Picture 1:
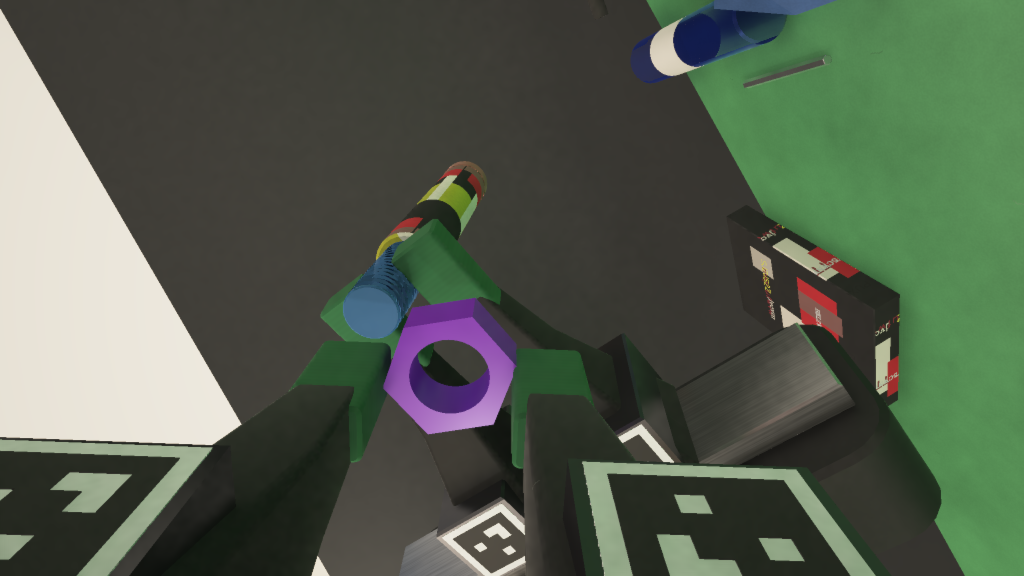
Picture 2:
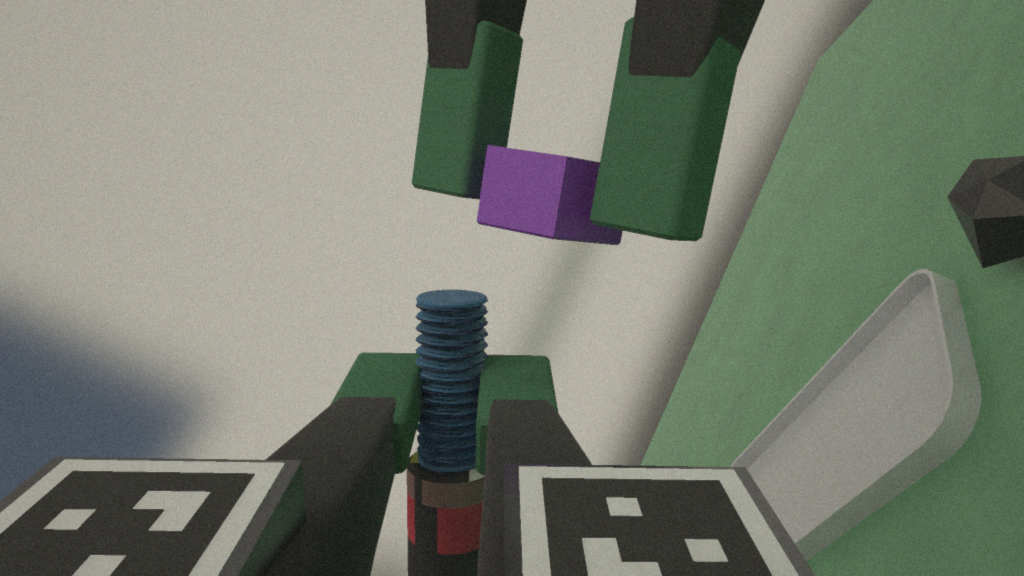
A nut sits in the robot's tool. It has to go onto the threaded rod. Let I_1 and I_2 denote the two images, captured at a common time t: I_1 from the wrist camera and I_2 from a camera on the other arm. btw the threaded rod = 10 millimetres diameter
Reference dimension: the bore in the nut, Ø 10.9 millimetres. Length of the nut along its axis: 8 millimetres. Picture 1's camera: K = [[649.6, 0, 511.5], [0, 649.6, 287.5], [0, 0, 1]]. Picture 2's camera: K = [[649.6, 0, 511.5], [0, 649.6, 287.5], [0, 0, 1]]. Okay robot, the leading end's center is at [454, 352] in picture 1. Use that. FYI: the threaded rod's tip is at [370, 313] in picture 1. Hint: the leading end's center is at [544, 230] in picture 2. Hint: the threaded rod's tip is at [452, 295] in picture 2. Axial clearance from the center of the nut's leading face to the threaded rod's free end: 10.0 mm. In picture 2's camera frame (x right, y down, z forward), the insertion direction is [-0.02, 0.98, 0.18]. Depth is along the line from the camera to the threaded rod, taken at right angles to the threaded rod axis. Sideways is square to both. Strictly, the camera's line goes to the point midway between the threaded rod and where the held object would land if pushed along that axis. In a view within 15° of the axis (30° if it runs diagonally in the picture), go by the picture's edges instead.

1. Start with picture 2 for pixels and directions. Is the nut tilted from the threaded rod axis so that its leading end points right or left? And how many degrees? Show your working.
Leading end at [544, 230]
10 mm back along its center line: [559, 144]
If it were straight, that would be at [547, 143]
The difference has a component of 11.9 px right
At about 8.78 px/mm, that's 11.9 / 8.78 = 1.4 mm
Its tail end leans asin(1.4 / 10) = 8° that way, so its leading end points left
Final answer: Left, 8 deg

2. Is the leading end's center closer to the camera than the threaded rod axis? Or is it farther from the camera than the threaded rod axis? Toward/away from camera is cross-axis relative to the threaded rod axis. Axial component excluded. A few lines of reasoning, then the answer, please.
Picture 2: leading end at [544, 230], threaded rod at [452, 295]
Picture 1: leading end at [454, 352], threaded rod at [370, 313]
Let g be the gap along the axis, d the offset away from picture 2's camera, and s the offset to the right in picture 2
s ≈ 11.5 mm
In picture 2 it looks 7.6 mm out along the axis: 0.98 g + 0.2 d - 0.01 s = 7.6
In picture 1 it looks 13.3 mm across the axis (right is positive): -0.97 d + 0.25 s = 13.3
Solving: g = 10.1 mm, d = -10.7 mm
Final answer: Closer

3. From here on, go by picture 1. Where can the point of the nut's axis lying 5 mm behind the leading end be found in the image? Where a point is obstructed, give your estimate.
[451, 366]

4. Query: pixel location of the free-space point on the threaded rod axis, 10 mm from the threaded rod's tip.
[350, 340]

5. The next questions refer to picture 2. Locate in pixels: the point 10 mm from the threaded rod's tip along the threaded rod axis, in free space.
[452, 221]

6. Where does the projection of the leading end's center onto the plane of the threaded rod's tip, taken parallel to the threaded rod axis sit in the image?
[542, 314]

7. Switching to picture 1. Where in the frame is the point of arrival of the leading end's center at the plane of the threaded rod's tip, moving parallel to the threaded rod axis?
[465, 323]

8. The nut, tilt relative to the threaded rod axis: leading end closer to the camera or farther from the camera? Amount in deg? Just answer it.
Farther, 7 deg

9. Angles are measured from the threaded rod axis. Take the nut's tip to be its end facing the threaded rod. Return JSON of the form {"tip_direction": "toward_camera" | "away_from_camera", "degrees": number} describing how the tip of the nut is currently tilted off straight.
{"tip_direction": "away_from_camera", "degrees": 7}

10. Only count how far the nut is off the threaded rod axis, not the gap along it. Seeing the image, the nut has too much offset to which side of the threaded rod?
The right

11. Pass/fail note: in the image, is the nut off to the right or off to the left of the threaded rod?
Off to the right
